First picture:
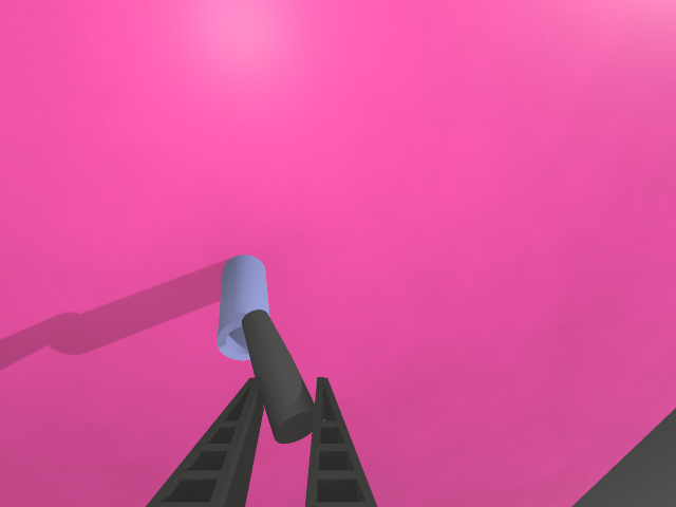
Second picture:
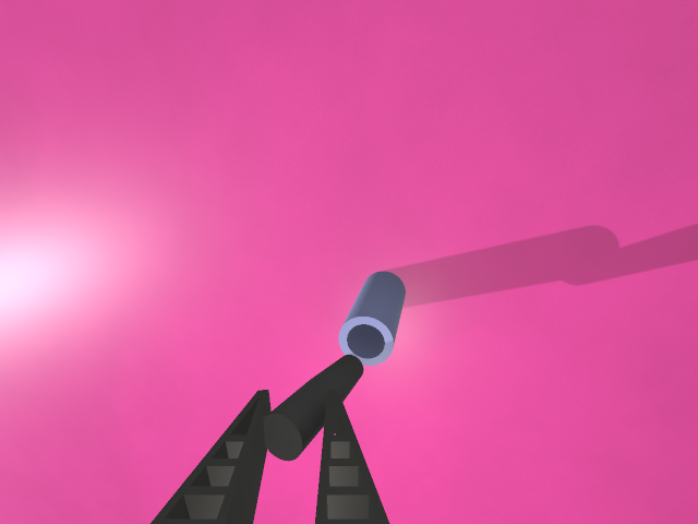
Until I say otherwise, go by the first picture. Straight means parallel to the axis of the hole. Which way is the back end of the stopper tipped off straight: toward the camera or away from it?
The back end is tipped away from the camera.
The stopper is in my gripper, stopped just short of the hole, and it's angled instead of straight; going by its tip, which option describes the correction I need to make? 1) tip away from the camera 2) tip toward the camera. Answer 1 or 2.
1
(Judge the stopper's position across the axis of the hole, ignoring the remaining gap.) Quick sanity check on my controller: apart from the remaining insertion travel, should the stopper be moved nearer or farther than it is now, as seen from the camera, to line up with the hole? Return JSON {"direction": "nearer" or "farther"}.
{"direction": "farther"}
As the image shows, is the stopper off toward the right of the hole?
Yes
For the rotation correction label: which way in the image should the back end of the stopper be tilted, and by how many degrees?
Left, 13.3°
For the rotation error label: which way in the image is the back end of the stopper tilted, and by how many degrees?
Right, 13.3°
